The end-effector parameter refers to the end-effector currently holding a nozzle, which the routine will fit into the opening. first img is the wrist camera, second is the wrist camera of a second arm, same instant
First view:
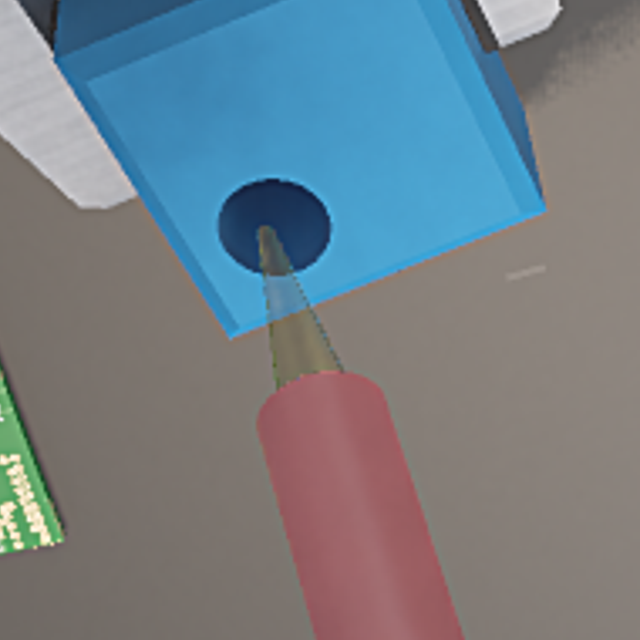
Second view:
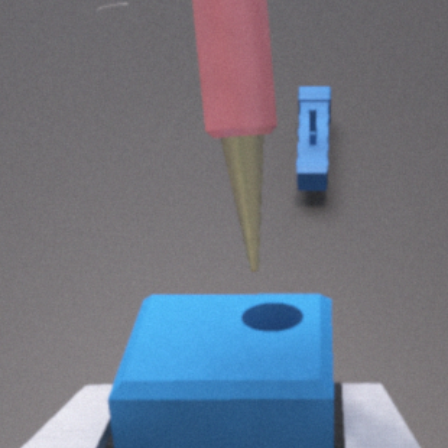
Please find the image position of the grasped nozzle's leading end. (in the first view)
[264, 230]

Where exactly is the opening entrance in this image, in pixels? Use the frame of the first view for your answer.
[274, 228]

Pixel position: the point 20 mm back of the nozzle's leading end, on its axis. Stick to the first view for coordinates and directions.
[322, 418]

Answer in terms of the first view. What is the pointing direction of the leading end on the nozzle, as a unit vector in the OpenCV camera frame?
[-0.33, -0.79, 0.51]

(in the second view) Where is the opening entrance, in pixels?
[272, 316]

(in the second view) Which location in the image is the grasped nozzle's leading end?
[254, 270]

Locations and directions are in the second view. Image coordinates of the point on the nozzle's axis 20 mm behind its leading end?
[241, 126]

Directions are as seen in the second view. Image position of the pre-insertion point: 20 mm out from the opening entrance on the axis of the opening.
[268, 193]

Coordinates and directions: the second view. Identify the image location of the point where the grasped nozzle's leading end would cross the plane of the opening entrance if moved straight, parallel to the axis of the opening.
[257, 335]

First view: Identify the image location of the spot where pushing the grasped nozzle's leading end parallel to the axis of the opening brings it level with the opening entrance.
[262, 163]

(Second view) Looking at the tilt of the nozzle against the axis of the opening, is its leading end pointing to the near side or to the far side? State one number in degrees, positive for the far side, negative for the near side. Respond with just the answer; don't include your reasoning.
-17

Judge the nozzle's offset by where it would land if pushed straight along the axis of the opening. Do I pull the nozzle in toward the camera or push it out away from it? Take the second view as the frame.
Push it out away from the camera, 6 mm.

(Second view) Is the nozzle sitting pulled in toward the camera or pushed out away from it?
Pulled in toward the camera, 6 mm.

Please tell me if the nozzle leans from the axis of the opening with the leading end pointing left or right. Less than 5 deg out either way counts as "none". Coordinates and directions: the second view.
none

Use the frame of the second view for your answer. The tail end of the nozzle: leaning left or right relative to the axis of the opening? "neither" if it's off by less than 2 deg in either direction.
Left
